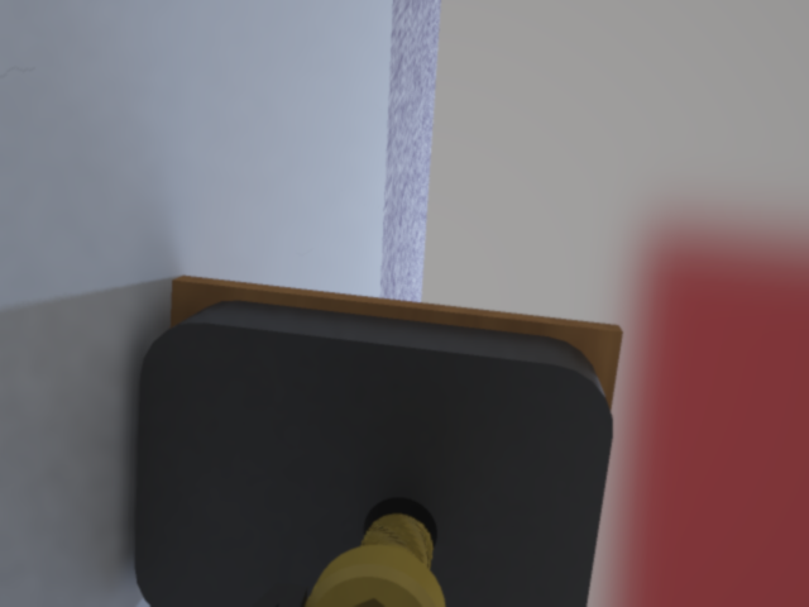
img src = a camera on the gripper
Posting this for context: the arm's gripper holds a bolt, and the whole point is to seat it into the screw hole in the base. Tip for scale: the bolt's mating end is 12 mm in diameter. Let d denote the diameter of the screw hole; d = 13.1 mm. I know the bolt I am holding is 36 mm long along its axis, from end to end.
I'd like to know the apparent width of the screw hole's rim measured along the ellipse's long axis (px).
75 px
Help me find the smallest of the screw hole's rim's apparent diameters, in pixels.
68 px
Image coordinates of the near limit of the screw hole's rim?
[408, 498]
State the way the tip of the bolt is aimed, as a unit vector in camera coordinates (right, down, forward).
[0.09, -0.04, 0.99]
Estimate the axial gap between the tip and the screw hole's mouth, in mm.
5.5 mm
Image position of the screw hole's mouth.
[400, 532]
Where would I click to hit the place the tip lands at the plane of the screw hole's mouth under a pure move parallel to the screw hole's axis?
[401, 532]
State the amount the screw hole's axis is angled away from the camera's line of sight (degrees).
27°
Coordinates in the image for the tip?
[398, 547]
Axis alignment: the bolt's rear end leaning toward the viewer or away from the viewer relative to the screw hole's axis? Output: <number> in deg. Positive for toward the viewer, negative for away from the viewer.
9
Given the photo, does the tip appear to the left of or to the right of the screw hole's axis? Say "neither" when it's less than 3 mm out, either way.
neither
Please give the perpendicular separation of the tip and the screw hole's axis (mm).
0.3 mm
